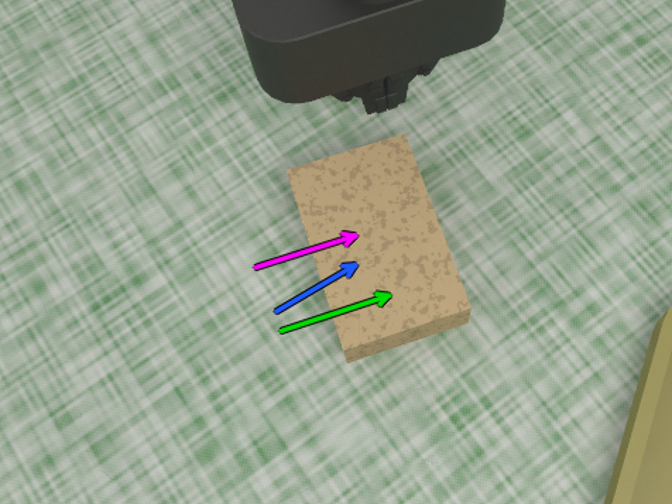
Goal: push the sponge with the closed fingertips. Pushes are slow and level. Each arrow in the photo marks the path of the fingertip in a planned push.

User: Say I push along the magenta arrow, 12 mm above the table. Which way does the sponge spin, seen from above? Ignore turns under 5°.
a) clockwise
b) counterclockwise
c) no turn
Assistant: a
